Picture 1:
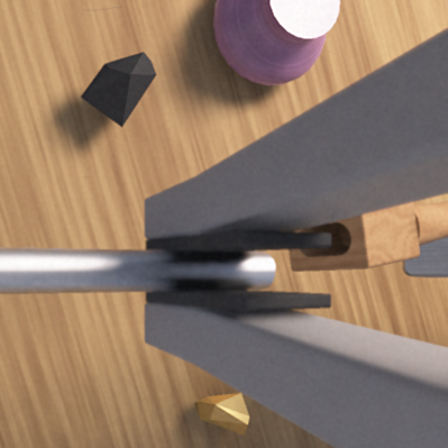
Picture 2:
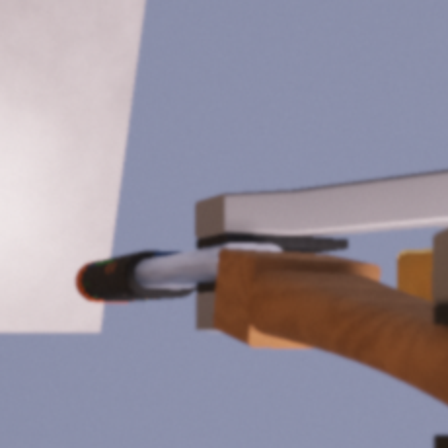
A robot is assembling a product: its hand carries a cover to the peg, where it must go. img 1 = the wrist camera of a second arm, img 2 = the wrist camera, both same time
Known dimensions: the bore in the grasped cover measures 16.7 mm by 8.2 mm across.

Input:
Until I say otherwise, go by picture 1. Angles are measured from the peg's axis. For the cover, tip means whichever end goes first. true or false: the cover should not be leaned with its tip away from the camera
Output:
false
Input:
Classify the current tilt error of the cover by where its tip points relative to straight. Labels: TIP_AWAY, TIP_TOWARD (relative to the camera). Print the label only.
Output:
TIP_TOWARD
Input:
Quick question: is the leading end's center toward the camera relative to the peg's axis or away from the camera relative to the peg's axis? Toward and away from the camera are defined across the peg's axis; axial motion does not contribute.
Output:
Away
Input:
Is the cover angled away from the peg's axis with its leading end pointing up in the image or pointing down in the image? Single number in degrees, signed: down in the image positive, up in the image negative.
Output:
9
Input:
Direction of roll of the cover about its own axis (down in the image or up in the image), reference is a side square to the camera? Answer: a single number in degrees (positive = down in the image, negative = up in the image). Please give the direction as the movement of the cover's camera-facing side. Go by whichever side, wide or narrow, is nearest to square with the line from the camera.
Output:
4
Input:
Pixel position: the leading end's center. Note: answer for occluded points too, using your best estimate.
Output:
[322, 240]
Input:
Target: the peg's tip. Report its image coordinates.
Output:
[247, 270]
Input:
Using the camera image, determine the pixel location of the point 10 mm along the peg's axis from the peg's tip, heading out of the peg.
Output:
[283, 270]
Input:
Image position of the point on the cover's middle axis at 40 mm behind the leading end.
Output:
[423, 221]
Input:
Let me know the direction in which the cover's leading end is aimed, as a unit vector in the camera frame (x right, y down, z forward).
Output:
[-0.88, 0.15, -0.45]
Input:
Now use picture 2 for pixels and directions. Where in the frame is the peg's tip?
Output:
[252, 261]
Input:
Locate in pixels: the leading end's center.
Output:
[275, 291]
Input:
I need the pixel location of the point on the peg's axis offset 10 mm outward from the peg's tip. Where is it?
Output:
[270, 259]
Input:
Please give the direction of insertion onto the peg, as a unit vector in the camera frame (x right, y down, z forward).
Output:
[-0.47, -0.02, 0.88]
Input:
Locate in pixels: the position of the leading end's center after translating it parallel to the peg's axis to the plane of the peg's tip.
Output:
[218, 295]
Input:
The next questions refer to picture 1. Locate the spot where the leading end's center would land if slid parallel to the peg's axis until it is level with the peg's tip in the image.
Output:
[224, 237]
